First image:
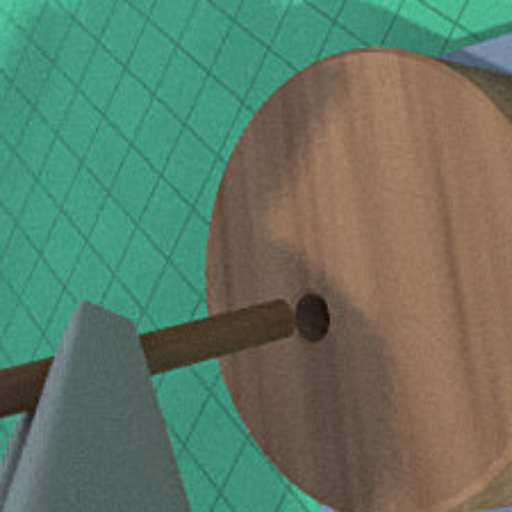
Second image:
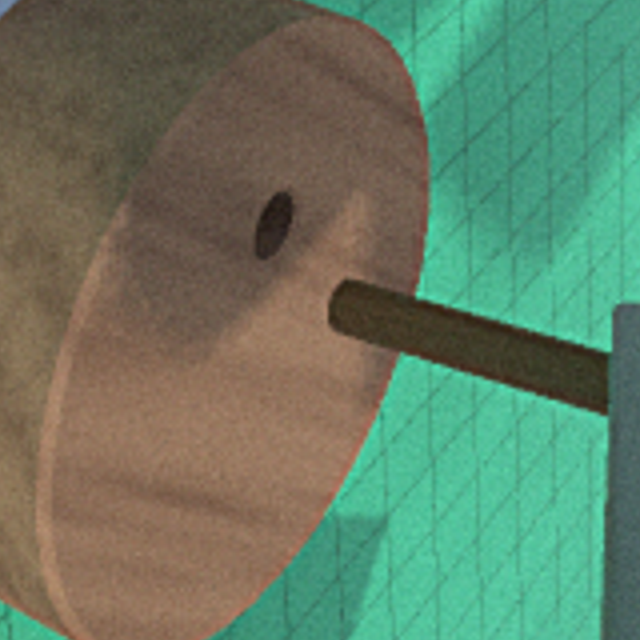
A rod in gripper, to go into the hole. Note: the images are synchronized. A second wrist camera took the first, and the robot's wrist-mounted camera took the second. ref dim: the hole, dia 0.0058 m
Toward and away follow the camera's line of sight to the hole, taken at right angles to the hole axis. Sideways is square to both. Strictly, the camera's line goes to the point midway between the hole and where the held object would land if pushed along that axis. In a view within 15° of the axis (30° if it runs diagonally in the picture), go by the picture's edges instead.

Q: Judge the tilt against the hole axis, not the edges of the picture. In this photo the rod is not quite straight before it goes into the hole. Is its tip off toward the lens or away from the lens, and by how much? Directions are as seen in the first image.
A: Toward the lens, 4°
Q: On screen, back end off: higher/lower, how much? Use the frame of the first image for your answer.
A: Lower, 11°
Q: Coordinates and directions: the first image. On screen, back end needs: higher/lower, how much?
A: Higher, 11°
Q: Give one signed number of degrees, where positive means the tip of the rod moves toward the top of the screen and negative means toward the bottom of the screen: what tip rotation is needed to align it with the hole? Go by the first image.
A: -11
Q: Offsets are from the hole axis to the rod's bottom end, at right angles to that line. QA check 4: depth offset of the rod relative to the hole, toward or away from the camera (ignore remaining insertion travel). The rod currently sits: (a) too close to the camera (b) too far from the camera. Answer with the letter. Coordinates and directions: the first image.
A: a
